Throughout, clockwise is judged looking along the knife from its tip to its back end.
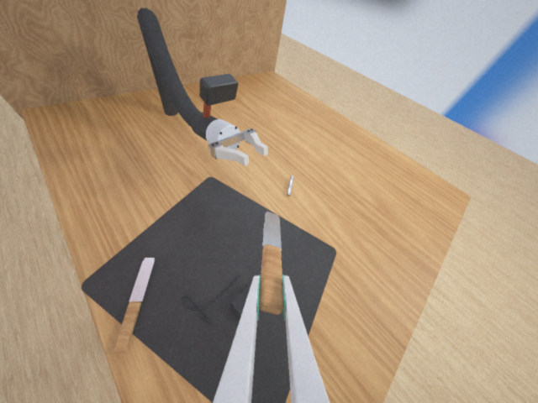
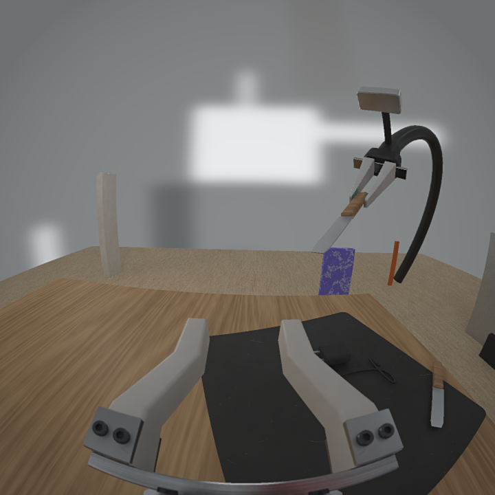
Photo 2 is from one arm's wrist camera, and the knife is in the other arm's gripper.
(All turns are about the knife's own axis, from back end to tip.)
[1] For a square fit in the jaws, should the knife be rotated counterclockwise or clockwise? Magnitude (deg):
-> 20° clockwise

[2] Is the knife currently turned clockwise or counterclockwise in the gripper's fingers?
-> Counterclockwise

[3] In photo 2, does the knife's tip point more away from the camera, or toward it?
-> Toward
